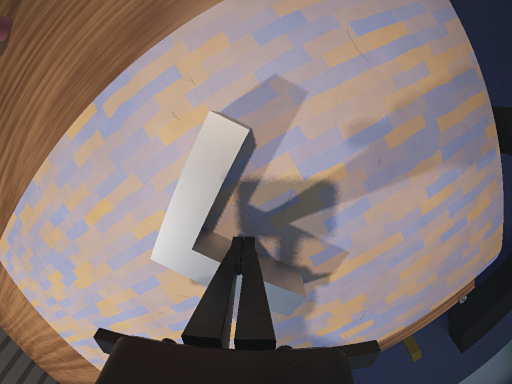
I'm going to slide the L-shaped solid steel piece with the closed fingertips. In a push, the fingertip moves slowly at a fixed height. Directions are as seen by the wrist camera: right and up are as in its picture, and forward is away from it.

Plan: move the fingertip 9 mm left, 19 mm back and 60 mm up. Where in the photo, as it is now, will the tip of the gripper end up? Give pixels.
(225, 136)

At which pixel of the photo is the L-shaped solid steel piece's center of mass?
(220, 233)

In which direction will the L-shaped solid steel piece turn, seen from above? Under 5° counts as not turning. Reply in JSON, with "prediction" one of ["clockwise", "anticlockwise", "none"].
{"prediction": "anticlockwise"}

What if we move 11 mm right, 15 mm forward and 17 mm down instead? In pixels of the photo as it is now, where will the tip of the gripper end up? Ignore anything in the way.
(261, 262)

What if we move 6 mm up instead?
(243, 233)
